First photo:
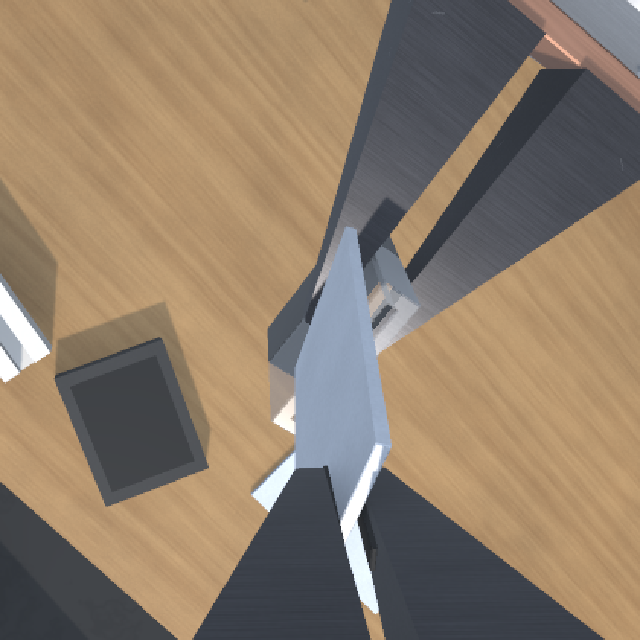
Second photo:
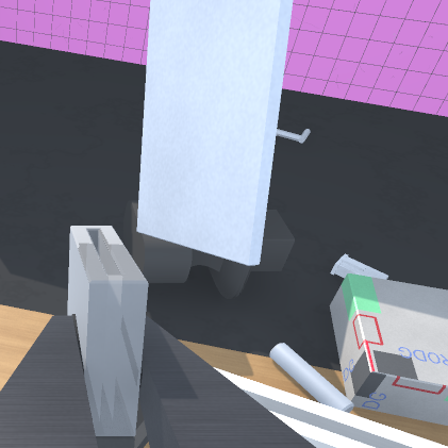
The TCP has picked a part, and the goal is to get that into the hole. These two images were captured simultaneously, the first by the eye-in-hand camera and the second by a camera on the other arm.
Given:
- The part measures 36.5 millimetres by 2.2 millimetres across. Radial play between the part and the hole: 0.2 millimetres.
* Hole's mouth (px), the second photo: (102, 248)
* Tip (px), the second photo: (189, 246)
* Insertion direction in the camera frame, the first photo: [0.03, -0.53, 0.85]
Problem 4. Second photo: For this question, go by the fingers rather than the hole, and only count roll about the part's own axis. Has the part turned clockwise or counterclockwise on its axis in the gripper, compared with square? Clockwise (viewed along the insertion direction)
Clockwise
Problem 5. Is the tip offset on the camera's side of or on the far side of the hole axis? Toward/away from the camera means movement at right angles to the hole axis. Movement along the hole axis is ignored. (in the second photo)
Camera's side
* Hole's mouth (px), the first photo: (342, 366)
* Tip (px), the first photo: (323, 301)
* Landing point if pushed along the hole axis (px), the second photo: (187, 264)
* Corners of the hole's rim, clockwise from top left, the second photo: (87, 228), (98, 228), (122, 274), (108, 274)
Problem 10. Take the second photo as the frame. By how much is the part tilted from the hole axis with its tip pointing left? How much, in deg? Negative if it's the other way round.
-1
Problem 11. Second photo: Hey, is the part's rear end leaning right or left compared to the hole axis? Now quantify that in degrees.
1° left
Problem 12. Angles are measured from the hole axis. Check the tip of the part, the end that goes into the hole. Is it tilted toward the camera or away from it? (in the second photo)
Toward the camera
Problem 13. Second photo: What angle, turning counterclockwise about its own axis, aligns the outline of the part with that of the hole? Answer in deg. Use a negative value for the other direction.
-19
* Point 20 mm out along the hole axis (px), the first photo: (350, 408)
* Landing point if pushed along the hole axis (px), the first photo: (322, 295)
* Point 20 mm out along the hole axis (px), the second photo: (108, 152)
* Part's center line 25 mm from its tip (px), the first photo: (327, 357)
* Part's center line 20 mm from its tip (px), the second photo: (198, 138)
